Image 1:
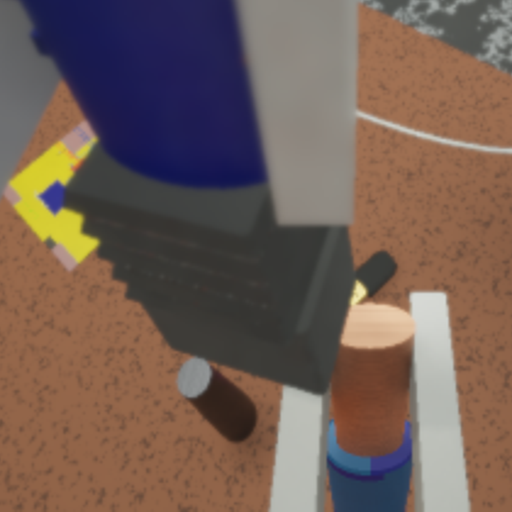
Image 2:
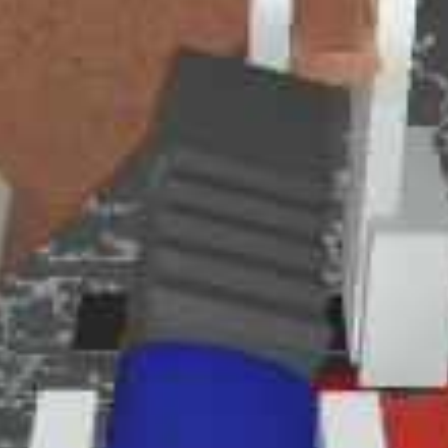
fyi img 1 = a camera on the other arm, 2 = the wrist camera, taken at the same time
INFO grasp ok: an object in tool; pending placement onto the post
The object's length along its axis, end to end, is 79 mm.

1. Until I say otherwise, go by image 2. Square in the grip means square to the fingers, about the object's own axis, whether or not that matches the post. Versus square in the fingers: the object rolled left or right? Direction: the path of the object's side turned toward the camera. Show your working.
Across its leading end, its midline runs from (162, 80) to (314, 120)
Square in the fingers, that would run from (159, 96) to (319, 105)
So it's rolled about 15° right
Answer: Right

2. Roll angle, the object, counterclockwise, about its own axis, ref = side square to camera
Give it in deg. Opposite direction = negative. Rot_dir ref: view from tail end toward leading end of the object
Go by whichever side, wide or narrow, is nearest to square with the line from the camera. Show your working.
Across its leading end, its midline runs from (162, 80) to (314, 120)
Square to the camera, that would run from (159, 94) to (318, 106)
So it's rolled about 14° clockwise
Answer: -14

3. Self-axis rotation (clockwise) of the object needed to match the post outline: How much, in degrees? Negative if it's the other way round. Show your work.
Across its leading end, its midline runs from (162, 80) to (314, 120)
Matched to the post, that would run from (159, 96) to (319, 105)
So it's rolled about 15° clockwise
Answer: -15

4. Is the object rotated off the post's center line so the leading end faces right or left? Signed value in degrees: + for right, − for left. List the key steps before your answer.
Leading end at (239, 100)
30 mm back along its center line: (227, 267)
If it were straight, that would be at (240, 268)
The difference has a component of 13.8 px left
At about 7.73 px/mm, that's 13.8 / 7.73 = 1.8 mm
Its tail end leans asin(1.8 / 30) = 3° that way, so its leading end points right
Answer: 3

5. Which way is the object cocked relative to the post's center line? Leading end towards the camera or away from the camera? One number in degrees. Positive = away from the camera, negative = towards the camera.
0
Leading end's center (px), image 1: (265, 311)
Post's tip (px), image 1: (369, 325)
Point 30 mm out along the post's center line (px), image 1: (369, 229)
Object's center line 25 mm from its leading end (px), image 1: (233, 227)
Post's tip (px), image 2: (336, 68)
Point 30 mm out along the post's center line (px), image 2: (356, 221)
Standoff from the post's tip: 6.9 mm
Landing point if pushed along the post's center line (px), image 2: (239, 70)
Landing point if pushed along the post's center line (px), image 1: (270, 330)
